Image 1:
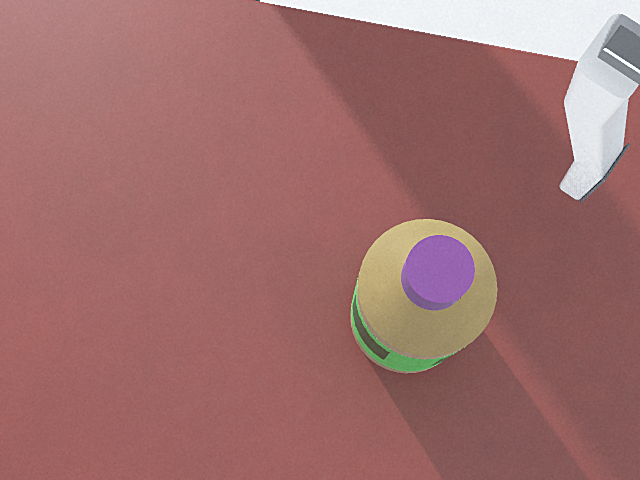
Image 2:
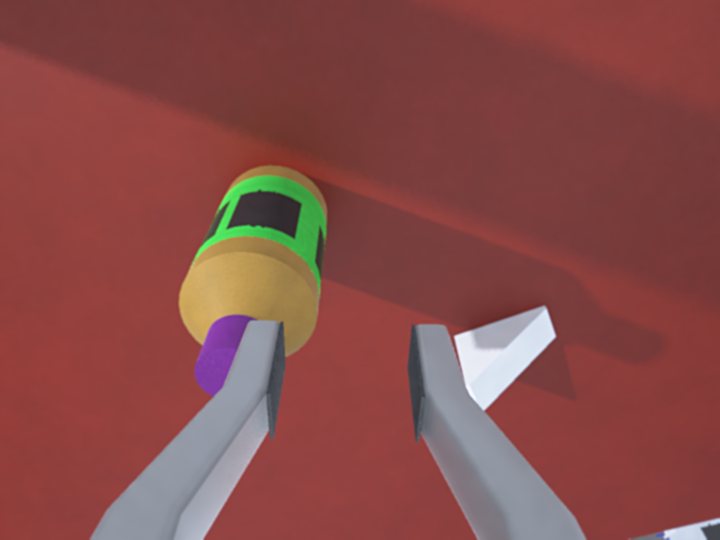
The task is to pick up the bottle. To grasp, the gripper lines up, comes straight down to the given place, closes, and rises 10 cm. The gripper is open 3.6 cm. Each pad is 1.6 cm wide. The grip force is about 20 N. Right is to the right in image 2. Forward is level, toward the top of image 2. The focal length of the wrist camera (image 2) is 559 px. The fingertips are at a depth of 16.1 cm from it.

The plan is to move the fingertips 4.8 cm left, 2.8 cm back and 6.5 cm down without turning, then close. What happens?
It slips out as the fingers close.

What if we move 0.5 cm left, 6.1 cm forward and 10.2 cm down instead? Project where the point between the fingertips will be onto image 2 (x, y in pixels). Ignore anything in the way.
(335, 52)

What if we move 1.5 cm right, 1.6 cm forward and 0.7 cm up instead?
(402, 315)

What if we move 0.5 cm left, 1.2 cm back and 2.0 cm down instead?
(334, 333)

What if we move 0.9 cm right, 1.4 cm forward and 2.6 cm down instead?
(376, 258)

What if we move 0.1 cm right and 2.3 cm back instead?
(351, 401)

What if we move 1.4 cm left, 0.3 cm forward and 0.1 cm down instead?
(297, 334)

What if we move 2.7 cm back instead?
(348, 411)
